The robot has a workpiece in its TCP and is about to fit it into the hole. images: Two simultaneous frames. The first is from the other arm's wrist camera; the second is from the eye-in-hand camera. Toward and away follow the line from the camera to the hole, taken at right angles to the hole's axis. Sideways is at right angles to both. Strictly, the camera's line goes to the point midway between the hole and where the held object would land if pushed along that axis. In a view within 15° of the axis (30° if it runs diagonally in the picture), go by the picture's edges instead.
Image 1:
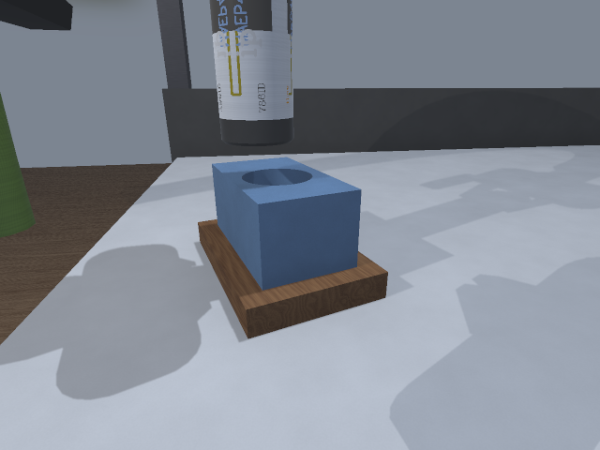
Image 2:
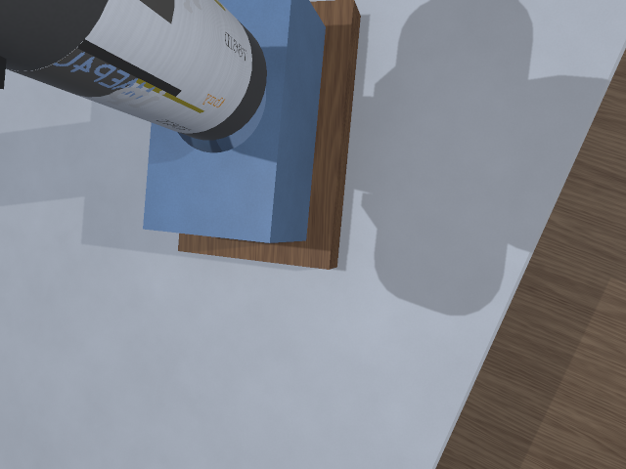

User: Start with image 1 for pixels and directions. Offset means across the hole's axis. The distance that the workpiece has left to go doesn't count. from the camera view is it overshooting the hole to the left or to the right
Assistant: to the left
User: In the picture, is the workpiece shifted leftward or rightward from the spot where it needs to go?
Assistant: It's shifted leftward.
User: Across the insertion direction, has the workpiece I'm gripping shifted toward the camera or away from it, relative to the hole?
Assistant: It has shifted toward the camera.
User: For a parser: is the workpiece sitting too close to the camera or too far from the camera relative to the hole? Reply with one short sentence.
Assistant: It is too close to the camera.
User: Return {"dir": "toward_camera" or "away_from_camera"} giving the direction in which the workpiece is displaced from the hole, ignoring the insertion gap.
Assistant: {"dir": "toward_camera"}
